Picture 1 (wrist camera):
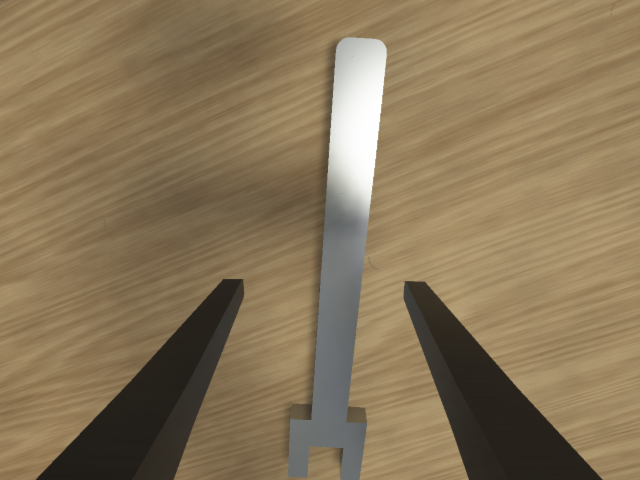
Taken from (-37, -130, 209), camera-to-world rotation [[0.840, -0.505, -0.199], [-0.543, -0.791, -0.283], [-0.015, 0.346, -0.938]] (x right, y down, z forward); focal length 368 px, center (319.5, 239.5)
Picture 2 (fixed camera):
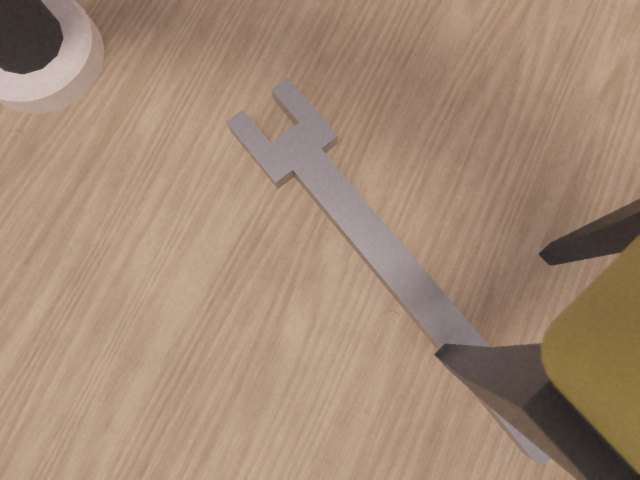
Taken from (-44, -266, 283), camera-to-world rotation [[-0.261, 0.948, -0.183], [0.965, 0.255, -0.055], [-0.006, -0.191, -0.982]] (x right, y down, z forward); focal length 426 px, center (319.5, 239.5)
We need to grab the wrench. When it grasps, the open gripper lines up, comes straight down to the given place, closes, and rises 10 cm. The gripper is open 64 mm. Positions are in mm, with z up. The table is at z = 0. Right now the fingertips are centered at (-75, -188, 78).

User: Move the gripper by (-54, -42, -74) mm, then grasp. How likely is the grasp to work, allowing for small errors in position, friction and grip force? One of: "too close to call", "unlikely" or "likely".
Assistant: unlikely

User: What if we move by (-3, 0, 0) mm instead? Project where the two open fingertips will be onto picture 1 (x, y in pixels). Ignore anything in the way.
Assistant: (237, 290) and (397, 292)

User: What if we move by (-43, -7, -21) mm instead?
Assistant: (190, 320) and (322, 322)
